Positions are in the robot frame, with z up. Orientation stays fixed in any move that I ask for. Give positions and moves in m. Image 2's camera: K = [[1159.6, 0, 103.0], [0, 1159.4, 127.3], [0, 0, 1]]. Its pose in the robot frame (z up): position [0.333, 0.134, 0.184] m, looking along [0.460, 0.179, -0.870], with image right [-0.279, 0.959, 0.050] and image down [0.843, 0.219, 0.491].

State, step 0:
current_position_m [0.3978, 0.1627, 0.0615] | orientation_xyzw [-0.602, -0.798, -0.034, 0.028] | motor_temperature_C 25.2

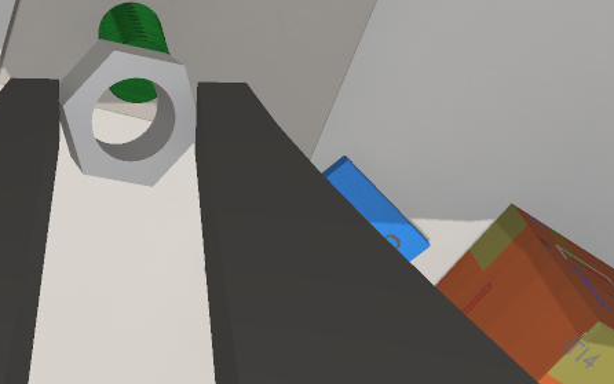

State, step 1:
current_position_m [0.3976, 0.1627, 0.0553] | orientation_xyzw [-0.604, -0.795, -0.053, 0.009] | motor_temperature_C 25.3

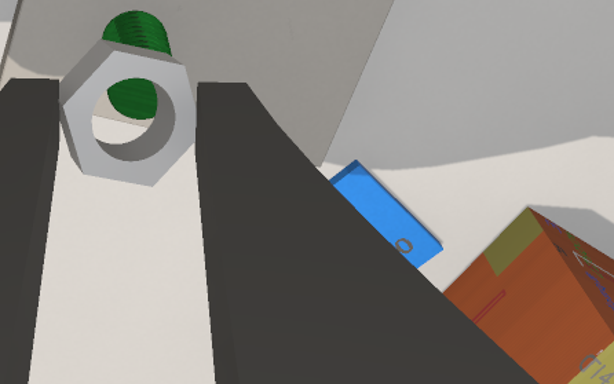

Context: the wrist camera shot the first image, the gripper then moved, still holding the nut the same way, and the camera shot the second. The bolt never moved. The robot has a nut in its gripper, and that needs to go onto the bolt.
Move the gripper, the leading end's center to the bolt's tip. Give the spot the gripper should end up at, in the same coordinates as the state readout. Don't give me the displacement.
[0.3968, 0.1662, 0.0509]
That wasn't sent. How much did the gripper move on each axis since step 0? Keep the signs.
[-0.0002, 0.0000, -0.0062]
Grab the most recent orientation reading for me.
[-0.604, -0.795, -0.053, 0.009]
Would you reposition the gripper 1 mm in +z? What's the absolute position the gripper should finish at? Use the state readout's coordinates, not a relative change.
[0.3976, 0.1627, 0.0563]
